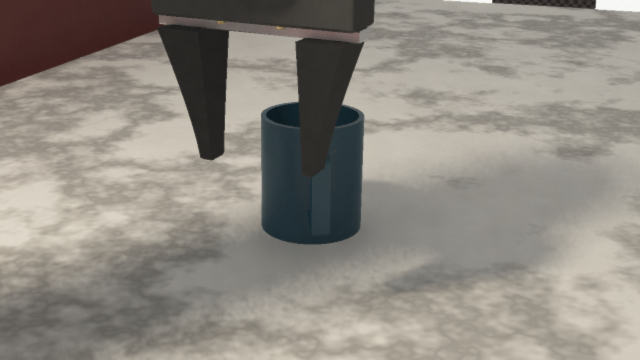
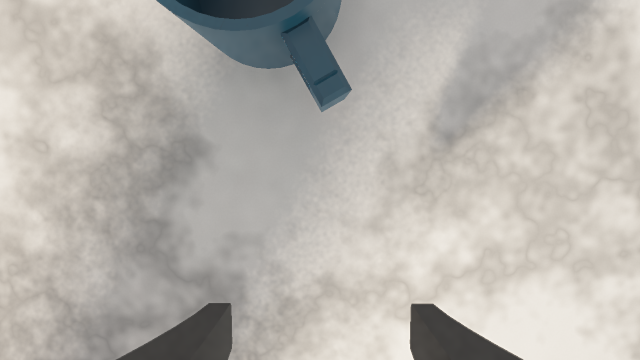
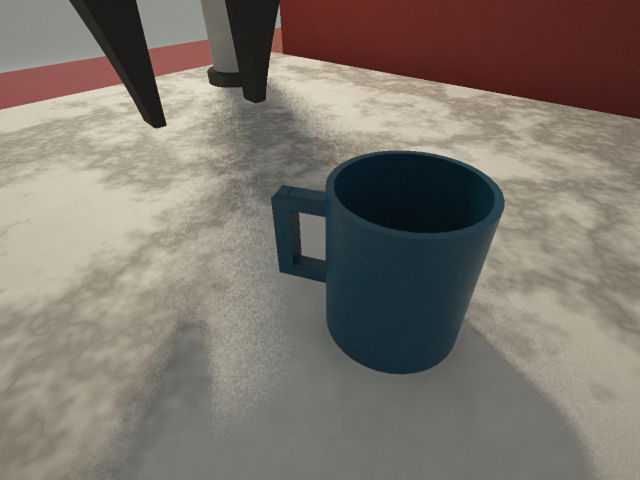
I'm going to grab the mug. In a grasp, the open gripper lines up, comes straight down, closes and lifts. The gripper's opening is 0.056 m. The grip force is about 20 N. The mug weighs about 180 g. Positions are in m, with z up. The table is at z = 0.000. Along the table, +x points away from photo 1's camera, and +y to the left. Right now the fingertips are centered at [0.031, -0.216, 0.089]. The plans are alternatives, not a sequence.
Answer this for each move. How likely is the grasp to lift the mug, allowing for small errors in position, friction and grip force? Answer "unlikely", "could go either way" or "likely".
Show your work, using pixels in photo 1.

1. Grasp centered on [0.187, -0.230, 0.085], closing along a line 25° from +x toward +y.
Open fingertips: [279, 90] and [310, 109]
Their height above the table: 0.085 m
Way in: clear.
Between the pads: nothing. They close 0.003 m short of it.
Answer: unlikely

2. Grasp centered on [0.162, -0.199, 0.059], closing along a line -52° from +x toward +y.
Open fingertips: [216, 150] and [281, 136]
Their height above the table: 0.059 m
Way in: a finger hits the mug at [287, 105].
Answer: unlikely

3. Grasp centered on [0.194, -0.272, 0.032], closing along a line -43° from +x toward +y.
Open fingertips: [324, 175] and [372, 157]
Their height above the table: 0.032 m
Way in: clear.
The fingers overlap it by 0.051 m from their tips.
Width at the pads: 0.007 m
Once gripped, the pads press on it about 15° from head-on.
Weight: about 180 g
Center of mass: [312, 181], 0.039 m horizontally from the middle of where it's gripped
The pads can hold that.
Answer: likely

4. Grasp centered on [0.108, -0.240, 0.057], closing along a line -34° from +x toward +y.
Open fingertips: [280, 184] and [329, 161]
Their height above the table: 0.057 m
Way in: a finger hits the mug at [336, 126].
Answer: unlikely
